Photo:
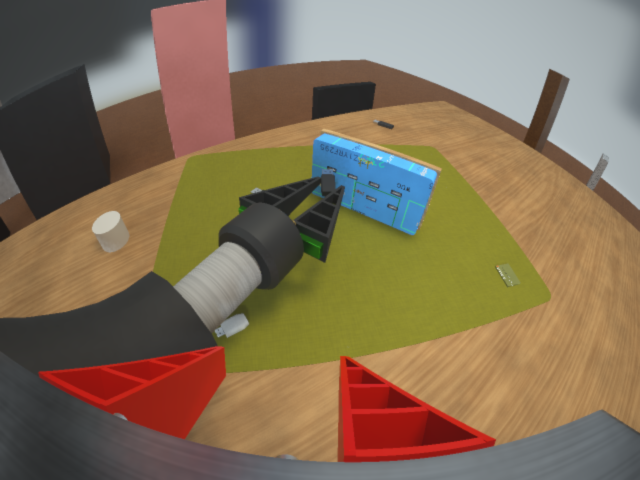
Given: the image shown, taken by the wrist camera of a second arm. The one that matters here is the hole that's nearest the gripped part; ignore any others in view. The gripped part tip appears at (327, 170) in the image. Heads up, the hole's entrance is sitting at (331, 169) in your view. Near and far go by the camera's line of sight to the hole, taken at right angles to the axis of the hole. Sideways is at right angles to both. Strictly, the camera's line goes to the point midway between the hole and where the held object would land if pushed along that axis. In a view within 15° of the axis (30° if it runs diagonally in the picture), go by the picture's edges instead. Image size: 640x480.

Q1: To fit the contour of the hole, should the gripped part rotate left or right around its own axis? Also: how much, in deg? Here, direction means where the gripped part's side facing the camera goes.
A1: Hard to tell from this view: somewhere between 9 degrees left and 21 degrees right. I'd look again from closer, or from another side.

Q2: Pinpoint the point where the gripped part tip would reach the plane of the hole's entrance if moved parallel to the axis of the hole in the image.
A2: (332, 167)

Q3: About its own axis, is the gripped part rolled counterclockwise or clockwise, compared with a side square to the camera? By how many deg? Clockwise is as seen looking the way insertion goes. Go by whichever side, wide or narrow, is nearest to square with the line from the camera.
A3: Can't tell exactly from this view: somewhere between 11 degrees clockwise and 20 degrees counterclockwise. A closer look or another angle would help.

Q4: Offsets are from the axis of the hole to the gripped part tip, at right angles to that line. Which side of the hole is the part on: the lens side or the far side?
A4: the lens side

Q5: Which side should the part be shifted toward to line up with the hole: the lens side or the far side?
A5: the far side

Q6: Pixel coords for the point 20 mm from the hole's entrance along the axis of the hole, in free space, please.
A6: (323, 176)

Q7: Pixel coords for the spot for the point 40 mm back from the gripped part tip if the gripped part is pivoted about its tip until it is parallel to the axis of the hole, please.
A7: (308, 187)

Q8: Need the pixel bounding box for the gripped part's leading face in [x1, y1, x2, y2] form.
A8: [322, 168, 333, 172]

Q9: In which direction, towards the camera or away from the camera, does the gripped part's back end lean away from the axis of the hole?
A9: Towards

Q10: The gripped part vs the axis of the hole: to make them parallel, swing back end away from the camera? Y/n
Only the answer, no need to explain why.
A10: Yes

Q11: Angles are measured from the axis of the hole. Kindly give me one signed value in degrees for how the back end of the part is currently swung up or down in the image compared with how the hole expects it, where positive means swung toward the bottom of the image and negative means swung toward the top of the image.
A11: +25°

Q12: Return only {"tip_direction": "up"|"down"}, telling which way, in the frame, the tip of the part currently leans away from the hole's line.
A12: {"tip_direction": "up"}
